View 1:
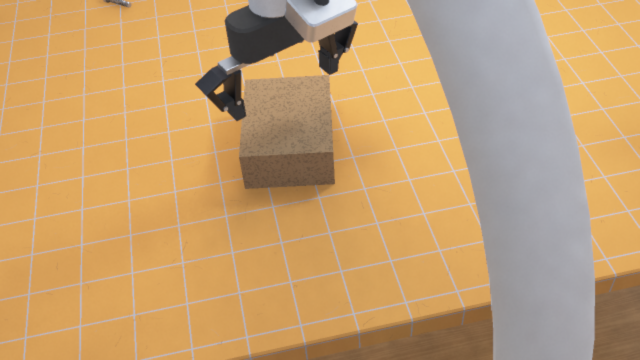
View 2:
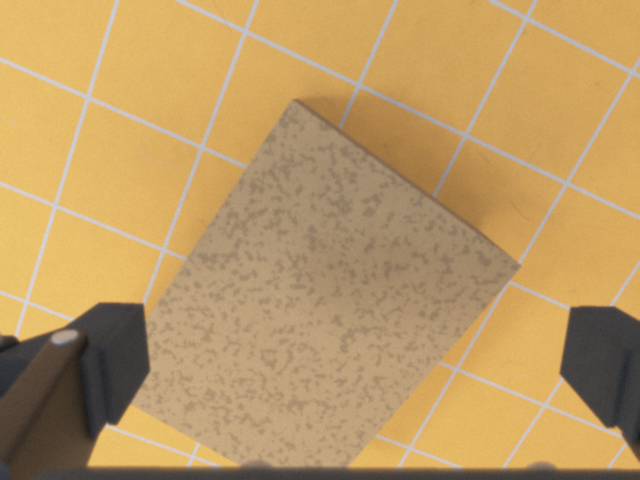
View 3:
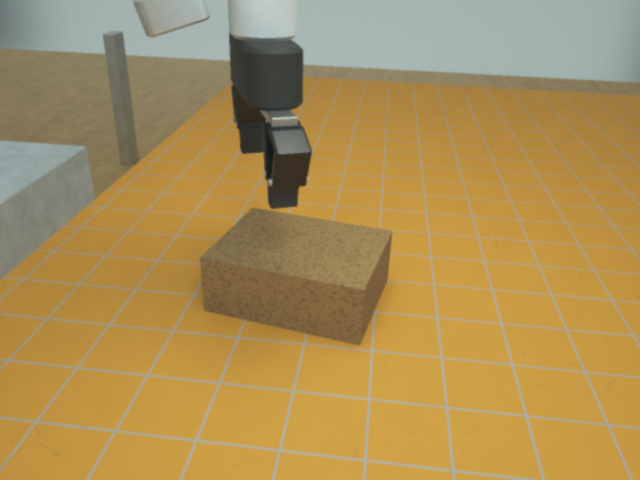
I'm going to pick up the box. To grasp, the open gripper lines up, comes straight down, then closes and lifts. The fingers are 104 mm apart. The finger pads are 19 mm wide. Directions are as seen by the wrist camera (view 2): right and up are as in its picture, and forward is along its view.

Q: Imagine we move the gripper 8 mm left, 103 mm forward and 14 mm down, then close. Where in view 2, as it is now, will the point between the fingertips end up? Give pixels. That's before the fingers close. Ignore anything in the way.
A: (321, 324)

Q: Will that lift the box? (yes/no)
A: no

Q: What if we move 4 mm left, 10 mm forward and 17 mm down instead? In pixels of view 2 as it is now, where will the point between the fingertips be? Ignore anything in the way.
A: (340, 393)

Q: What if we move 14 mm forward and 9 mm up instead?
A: (352, 294)

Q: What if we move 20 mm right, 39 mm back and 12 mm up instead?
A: (488, 312)

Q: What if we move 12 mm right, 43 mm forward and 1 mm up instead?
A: (382, 310)

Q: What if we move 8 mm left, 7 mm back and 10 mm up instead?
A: (325, 303)

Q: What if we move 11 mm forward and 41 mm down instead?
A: (353, 479)

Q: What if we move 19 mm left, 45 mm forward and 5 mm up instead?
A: (292, 297)

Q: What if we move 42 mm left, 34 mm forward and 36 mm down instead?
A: (216, 428)
